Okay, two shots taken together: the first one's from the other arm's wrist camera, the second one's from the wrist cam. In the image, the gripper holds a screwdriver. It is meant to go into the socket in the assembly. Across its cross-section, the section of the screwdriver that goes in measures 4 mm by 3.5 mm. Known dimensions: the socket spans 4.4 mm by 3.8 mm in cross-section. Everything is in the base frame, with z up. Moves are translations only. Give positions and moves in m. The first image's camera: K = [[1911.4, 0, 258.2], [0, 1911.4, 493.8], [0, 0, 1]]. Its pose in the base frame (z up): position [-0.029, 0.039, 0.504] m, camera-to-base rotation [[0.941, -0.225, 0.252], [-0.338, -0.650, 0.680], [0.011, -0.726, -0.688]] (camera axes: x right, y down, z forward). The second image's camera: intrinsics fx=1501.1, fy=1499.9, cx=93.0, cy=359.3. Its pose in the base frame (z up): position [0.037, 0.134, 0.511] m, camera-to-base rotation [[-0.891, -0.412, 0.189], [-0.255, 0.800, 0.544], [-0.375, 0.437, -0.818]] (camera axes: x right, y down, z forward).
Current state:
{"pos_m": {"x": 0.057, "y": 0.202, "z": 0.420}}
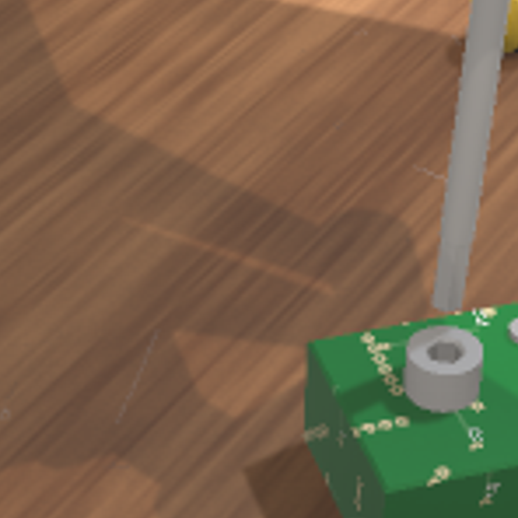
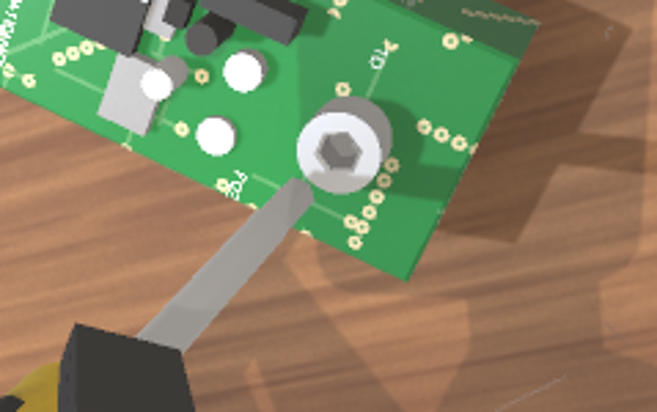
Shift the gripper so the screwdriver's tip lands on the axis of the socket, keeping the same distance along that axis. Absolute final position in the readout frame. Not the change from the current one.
{"x": 0.055, "y": 0.197, "z": 0.420}

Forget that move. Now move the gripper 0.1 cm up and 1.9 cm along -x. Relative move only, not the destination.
{"x": -0.019, "y": 0.000, "z": 0.001}
